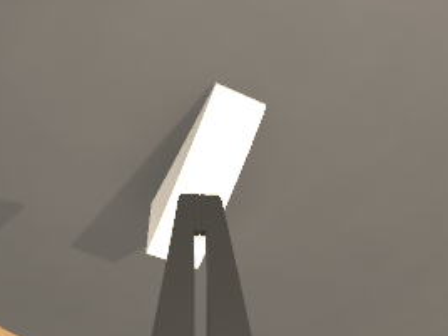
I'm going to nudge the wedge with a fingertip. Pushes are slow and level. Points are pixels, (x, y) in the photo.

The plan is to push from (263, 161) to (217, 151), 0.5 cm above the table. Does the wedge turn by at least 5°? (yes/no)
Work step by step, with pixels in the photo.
In the photo, it goes mostly left.
The center of mass is at (195, 189). Projected to the push's height, it's at (195, 179).
The push's line passes above the center of mass.
Pushing left, above the center of mass, turns it counterclockwise.
Answer: yes
